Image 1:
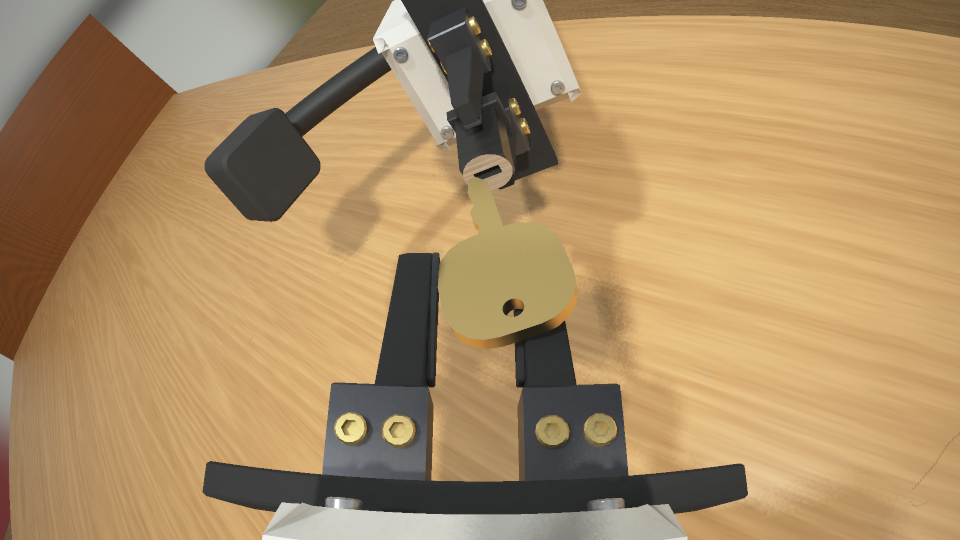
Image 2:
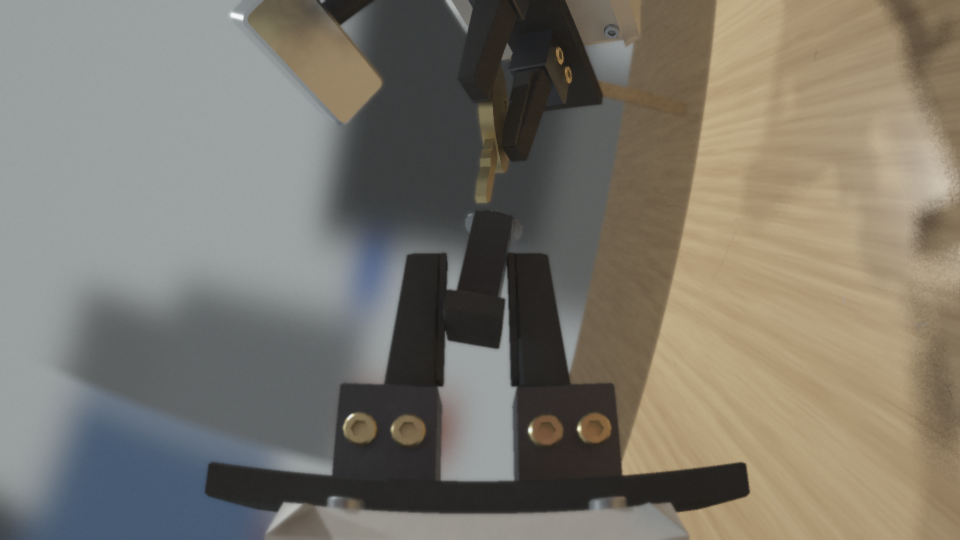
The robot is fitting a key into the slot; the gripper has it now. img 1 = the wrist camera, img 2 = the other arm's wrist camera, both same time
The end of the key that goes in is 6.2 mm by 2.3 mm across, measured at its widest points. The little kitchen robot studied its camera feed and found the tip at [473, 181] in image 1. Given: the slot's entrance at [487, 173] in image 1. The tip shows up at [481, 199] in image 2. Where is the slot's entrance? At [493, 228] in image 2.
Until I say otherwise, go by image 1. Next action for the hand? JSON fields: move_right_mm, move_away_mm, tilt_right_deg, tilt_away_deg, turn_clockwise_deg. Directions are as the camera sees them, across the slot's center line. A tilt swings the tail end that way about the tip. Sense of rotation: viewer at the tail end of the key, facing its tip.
{"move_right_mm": 3.7, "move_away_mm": 2.5, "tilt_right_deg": -7, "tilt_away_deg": 5, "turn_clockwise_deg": -11}
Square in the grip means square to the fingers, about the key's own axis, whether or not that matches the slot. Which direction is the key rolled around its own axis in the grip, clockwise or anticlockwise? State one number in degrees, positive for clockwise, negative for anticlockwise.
-14.8
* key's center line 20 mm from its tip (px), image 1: [492, 240]
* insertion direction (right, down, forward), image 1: [-0.09, -0.79, 0.60]
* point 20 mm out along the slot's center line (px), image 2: [507, 160]
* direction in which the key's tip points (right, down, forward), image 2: [-0.13, 0.76, -0.64]
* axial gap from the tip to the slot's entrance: 5 mm
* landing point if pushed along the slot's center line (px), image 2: [476, 218]
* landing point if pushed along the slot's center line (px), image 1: [471, 167]
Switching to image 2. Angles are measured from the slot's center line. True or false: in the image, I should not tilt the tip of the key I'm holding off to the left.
False
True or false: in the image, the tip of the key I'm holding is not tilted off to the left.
True
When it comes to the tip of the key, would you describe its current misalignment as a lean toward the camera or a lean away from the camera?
Toward
